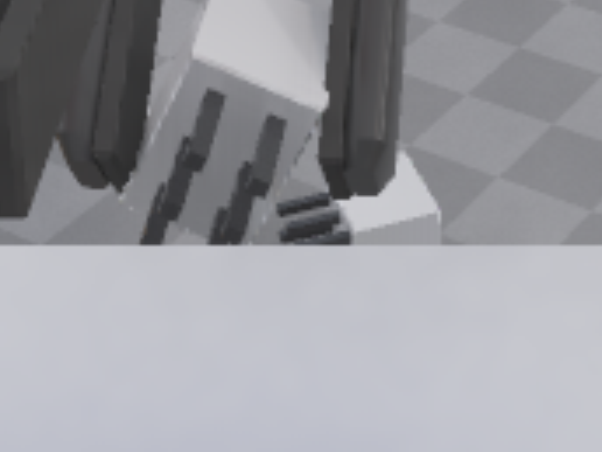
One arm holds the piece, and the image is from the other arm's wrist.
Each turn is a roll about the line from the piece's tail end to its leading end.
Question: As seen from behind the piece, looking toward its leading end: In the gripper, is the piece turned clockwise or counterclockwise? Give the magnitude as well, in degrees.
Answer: Counterclockwise, 27.0 degrees
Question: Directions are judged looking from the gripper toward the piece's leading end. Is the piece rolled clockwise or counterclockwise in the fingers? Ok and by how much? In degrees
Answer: Counterclockwise, 27.0 degrees
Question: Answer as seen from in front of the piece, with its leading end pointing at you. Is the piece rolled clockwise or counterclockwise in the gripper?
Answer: Clockwise
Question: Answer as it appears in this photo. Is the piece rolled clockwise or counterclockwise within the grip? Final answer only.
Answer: Clockwise
